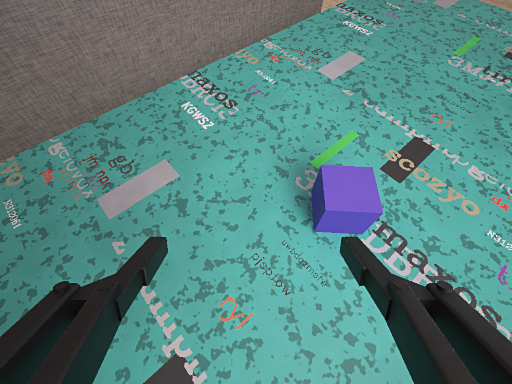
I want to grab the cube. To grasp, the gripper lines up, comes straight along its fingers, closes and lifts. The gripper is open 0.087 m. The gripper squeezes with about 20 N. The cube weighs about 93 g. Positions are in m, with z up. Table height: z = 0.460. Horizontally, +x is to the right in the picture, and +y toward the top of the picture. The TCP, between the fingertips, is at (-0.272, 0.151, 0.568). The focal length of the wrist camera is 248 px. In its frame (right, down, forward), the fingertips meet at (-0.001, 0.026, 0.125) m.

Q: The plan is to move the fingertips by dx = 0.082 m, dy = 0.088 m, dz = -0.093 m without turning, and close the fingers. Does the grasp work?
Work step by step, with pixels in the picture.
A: Open fingertips: (292, 191) and (378, 191)
Their height above the table: 0.015 m
Way in: clear.
The fingers overlap it by 0.051 m from their tips.
Width at the pads: 0.047 m
Once gripped, the pads press on it head-on.
Weight: about 93 g
Center of mass: (342, 200)
The pads can hold that.
Answer: Yes
